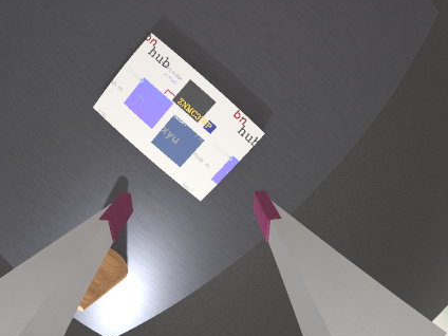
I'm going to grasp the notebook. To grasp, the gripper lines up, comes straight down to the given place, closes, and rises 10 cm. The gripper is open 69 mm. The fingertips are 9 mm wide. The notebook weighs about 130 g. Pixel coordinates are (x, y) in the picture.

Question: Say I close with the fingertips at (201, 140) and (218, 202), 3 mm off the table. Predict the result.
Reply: A finger hits the notebook on the way in.
